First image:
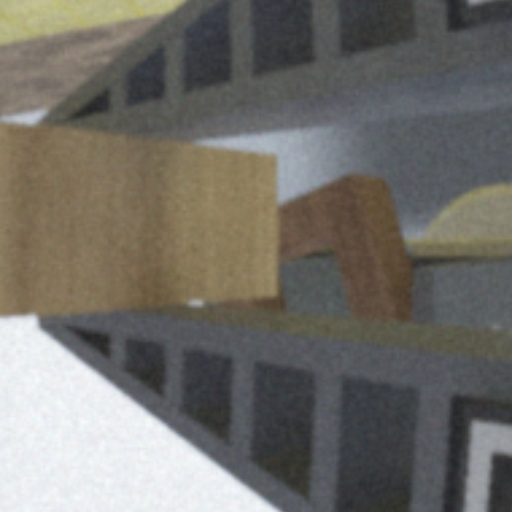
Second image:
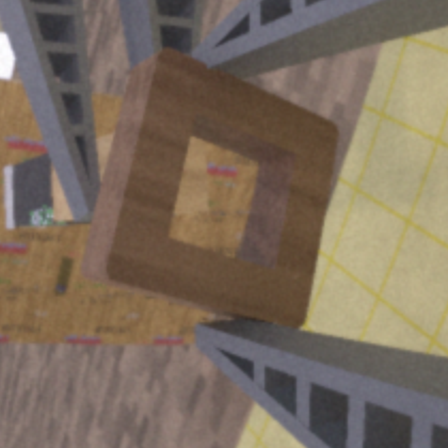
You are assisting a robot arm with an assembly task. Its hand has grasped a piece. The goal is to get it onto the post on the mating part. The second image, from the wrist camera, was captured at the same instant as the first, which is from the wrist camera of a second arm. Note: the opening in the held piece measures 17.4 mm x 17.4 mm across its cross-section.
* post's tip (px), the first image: (222, 225)
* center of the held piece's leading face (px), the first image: (298, 303)
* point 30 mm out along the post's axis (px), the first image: (338, 227)
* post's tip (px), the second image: (170, 170)
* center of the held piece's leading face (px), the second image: (201, 199)
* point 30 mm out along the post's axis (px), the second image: (261, 152)
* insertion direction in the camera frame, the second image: [-0.48, 0.06, 0.87]
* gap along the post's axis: 30.3 mm
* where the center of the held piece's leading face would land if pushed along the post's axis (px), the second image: (117, 208)
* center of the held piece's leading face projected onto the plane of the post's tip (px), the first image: (176, 316)
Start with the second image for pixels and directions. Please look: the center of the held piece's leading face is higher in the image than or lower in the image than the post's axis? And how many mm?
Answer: 5.6 mm lower
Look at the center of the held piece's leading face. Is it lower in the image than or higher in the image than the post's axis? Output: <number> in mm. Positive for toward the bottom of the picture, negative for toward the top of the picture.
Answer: 5.6
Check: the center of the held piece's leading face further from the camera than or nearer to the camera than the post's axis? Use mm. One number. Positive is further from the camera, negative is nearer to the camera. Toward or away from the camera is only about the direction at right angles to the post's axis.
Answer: -12.5
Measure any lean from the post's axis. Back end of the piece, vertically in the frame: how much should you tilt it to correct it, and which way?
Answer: 2°, down
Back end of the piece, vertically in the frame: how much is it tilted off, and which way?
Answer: 2°, up
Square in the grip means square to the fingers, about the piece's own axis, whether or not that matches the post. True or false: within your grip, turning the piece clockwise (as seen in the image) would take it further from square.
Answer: True
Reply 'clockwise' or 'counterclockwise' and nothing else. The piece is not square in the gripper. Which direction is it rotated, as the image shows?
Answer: clockwise
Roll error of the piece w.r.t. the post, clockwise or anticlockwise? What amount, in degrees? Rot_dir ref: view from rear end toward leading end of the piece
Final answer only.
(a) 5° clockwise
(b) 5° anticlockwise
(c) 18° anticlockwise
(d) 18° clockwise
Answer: d
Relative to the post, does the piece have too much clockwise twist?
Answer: Yes.
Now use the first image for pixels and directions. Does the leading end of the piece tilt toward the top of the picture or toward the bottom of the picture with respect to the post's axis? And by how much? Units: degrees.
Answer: 1° up
